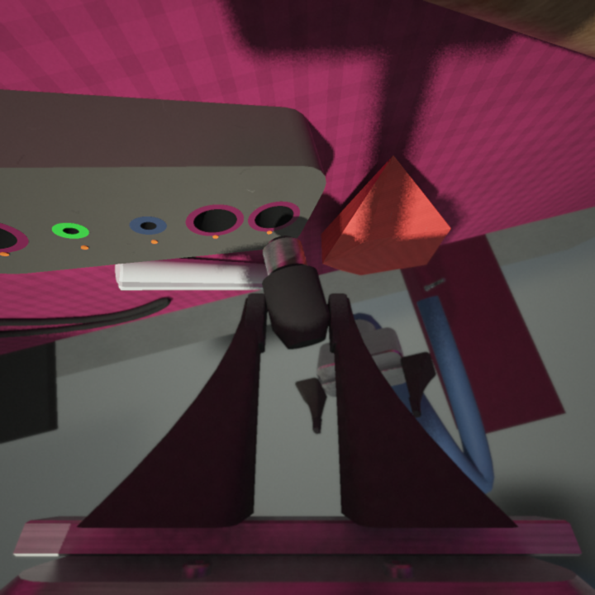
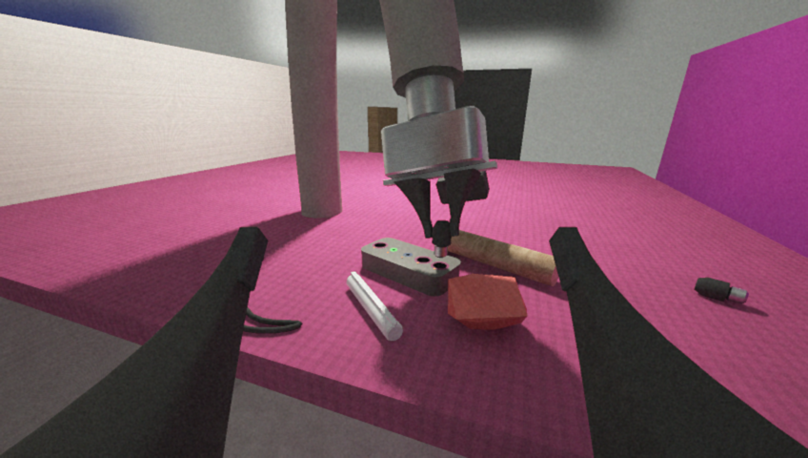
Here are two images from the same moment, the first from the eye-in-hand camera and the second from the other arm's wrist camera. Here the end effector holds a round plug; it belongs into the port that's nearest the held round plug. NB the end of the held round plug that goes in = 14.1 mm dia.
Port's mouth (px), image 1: (274, 217)
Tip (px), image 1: (281, 243)
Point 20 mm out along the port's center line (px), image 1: (286, 267)
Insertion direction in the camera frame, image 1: [-0.24, -0.94, 0.25]
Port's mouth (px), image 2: (439, 265)
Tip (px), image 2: (440, 256)
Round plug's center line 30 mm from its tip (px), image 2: (442, 228)
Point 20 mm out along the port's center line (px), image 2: (440, 247)
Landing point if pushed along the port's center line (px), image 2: (439, 265)
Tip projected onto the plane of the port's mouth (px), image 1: (274, 217)

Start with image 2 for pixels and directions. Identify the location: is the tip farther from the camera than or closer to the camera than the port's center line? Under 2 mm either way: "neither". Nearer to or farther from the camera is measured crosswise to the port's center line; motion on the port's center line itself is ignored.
neither

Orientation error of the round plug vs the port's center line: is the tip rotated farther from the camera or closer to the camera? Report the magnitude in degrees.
Closer, 3°

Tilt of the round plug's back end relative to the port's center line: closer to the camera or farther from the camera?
Farther
